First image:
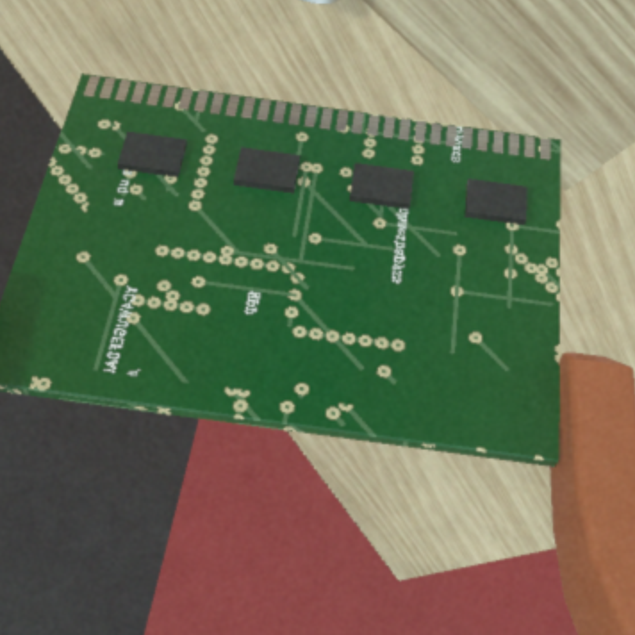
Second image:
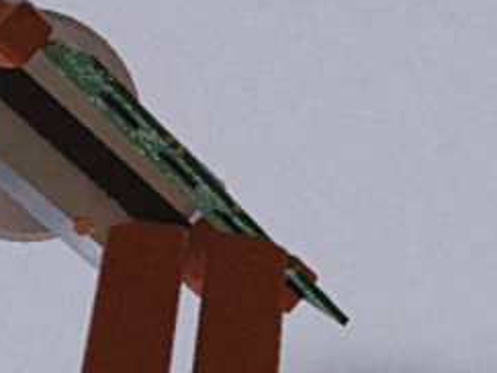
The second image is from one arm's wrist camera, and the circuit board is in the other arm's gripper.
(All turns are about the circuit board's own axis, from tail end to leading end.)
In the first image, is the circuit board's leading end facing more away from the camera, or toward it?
Away
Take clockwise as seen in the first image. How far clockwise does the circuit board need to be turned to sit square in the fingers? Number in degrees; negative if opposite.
2
